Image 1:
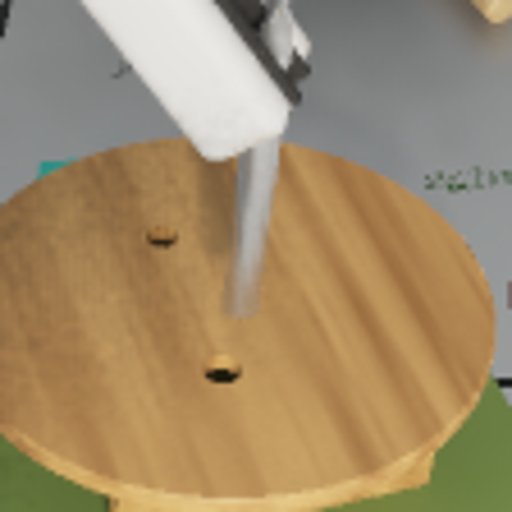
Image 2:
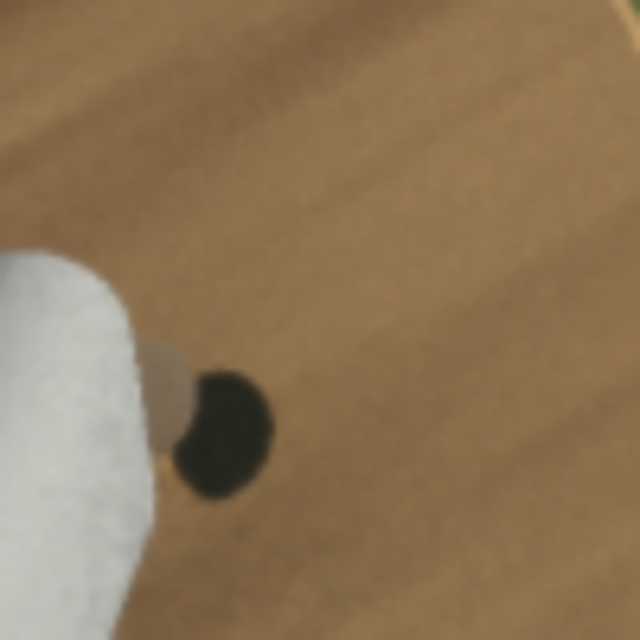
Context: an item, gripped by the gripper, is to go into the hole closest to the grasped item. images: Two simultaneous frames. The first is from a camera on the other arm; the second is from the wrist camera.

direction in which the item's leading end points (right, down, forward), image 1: [-0.21, 0.84, 0.50]
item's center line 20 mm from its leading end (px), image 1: x=255, y=181
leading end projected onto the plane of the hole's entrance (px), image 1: x=232, y=369
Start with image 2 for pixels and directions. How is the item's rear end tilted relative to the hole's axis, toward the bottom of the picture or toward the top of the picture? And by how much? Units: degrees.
Can't tell exactly from this view: probably between 24° up and 14° down. I'd look again from closer, or from another side.
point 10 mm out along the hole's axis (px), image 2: x=147, y=434
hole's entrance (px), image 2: x=214, y=435
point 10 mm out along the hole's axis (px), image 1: x=229, y=309
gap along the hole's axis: 10.1 mm
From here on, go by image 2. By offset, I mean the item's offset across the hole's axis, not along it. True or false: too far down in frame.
False
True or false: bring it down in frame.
True
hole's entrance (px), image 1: x=222, y=369
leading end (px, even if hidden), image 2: x=141, y=400
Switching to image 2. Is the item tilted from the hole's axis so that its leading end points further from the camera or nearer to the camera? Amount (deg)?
Hard to tell from this view: somewhere between 28° nearer and 11° further. A closer look or another angle would help.
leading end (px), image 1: x=239, y=309
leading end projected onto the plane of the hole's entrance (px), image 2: x=208, y=403
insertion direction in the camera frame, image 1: [-0.21, 0.84, 0.51]
